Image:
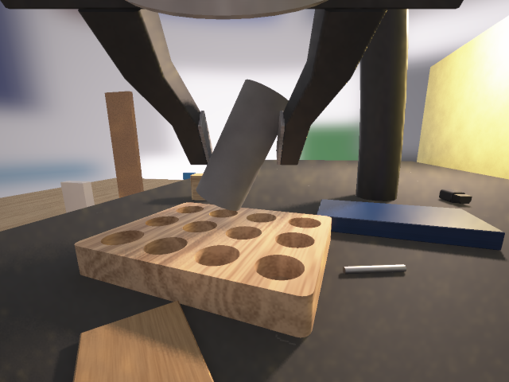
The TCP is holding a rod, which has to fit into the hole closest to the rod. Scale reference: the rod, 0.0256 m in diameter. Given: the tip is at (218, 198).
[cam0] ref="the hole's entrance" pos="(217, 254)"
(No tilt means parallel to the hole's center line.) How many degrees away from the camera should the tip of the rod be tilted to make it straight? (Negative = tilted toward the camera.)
-6°
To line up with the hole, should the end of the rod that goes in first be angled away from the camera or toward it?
toward
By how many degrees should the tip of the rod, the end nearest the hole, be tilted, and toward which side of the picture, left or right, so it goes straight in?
26° to the right
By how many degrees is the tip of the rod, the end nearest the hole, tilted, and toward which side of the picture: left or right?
26° to the left
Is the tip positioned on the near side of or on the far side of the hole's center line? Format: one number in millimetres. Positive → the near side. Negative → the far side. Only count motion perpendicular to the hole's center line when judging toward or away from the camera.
1.7
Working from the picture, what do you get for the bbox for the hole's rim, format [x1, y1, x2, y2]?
[193, 245, 239, 266]
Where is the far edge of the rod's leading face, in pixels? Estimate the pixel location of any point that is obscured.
(219, 192)
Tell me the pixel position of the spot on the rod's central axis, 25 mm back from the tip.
(238, 156)
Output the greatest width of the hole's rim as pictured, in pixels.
46
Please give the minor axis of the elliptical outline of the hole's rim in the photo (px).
21
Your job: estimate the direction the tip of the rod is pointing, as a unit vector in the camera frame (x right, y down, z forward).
[-0.45, 0.87, 0.21]
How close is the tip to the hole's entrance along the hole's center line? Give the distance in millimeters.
33.4 mm
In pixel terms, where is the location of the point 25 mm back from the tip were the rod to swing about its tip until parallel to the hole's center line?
(216, 151)
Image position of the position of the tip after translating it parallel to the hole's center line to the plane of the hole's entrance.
(221, 255)
